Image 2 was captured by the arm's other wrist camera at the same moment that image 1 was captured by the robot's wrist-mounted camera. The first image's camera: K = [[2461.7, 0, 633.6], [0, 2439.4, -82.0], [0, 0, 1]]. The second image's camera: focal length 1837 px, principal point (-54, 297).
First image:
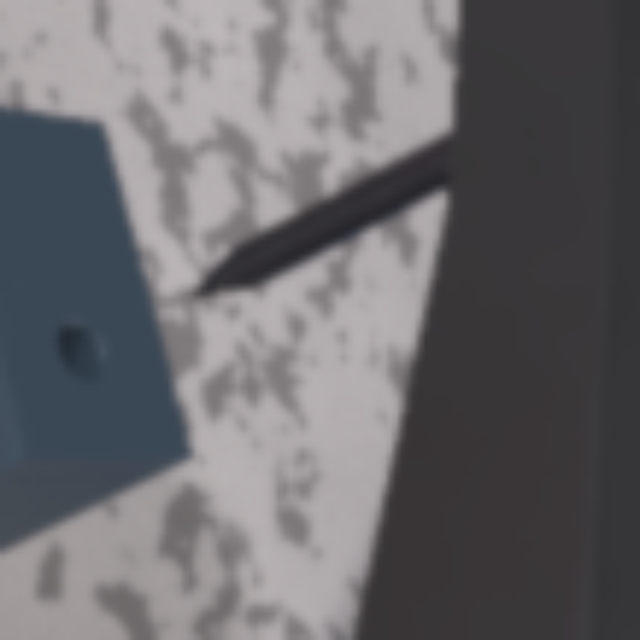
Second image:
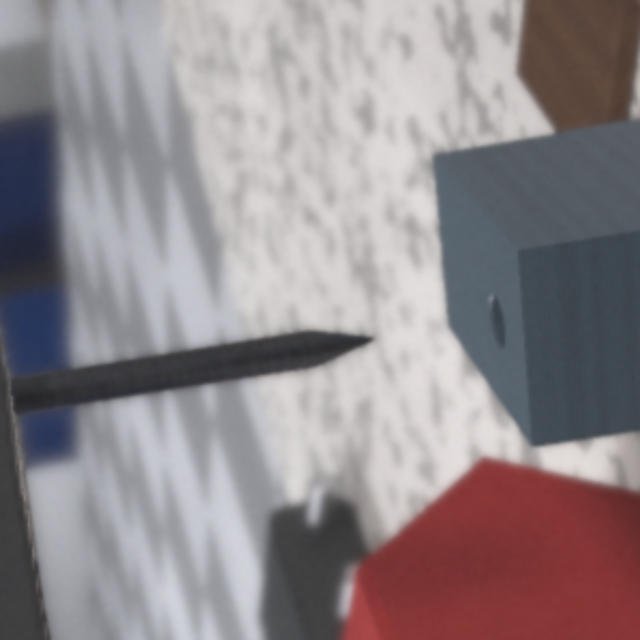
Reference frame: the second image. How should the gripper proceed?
It's lined up and straight, so guide it straight in.
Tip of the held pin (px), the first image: (191, 295)
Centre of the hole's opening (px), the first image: (81, 350)
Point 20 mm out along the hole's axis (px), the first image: (309, 229)
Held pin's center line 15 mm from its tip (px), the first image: (368, 202)
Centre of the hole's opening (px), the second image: (497, 320)
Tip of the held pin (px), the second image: (374, 338)
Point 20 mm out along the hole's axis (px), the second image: (244, 362)
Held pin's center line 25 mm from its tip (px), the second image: (62, 389)
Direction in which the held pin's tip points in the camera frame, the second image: [0.98, -0.16, -0.06]
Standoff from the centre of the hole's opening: 9.6 mm
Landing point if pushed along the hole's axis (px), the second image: (497, 318)
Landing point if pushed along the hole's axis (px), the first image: (85, 352)
